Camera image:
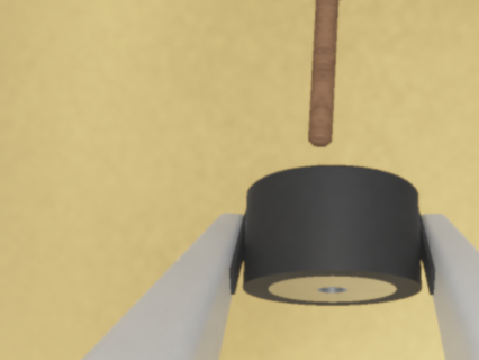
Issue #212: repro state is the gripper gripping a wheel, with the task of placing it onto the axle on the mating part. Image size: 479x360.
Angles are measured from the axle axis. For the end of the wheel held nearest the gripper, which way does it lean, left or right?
right
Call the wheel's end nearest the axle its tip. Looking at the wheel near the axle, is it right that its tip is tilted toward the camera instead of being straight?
No
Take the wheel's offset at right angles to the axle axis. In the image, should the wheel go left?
Yes
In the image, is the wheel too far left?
No
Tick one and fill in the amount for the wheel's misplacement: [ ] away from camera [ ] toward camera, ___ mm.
Away from camera, 4 mm
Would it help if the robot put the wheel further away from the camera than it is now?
No
